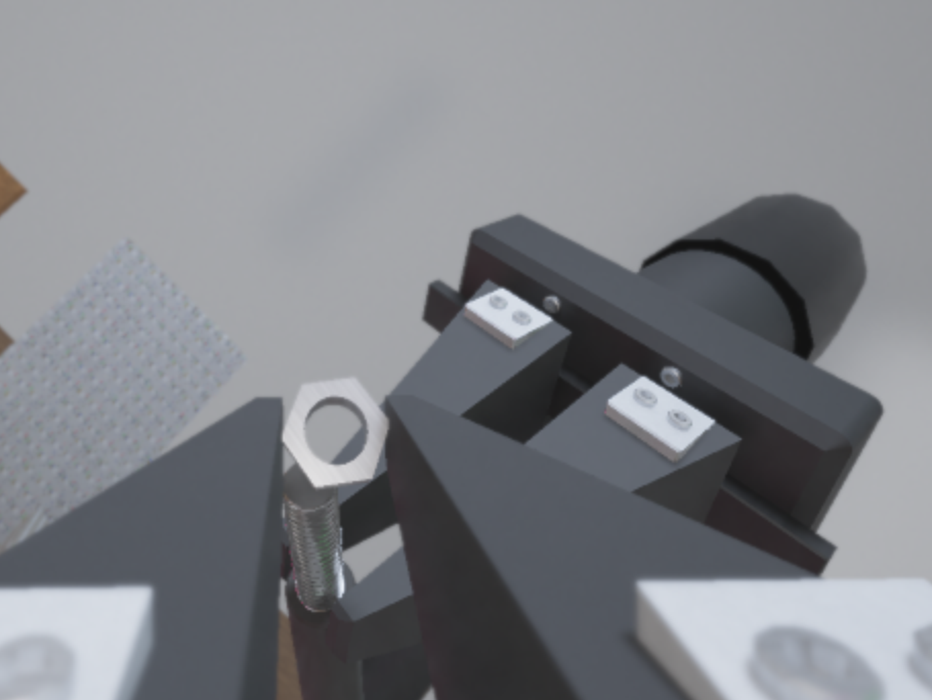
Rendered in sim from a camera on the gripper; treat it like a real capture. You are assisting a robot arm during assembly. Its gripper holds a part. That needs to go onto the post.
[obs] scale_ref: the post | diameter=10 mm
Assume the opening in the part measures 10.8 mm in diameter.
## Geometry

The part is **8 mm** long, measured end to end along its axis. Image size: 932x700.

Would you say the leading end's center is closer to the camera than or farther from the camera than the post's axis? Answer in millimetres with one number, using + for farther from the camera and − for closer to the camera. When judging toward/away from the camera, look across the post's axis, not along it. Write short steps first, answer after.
Leading end at [334, 436], post at [308, 482]
Gap along the axis ≈ 4.0 mm
Pushed straight on, it lands at [335, 451]
Its miss has a component of 28.7 px farther from the camera
Scale that way ≈ 5.09 px/mm
Offset = 28.7 / 5.09 = 5.6 mm
=> +5.6

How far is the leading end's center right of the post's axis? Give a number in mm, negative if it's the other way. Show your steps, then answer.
Leading end at [334, 436], post at [308, 482]
Gap along the axis ≈ 4.0 mm
Pushed straight on, it lands at [335, 451]
Its miss has a component of 29.3 px right
Scale that way ≈ 5.62 px/mm
Offset = 29.3 / 5.62 = 5.2 mm
=> +5.2

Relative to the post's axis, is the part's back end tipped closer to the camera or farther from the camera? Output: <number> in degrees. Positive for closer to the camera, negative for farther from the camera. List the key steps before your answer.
If it were straight, the part would be seen about 37° from end-on
It's seen about 8° from end-on
Its back end leans 37 - 8 = 29° closer to the camera, so its leading end points farther from the camera
=> +29
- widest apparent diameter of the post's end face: 55 px
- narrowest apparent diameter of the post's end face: 50 px
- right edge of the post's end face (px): [336, 480]
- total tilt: 30°
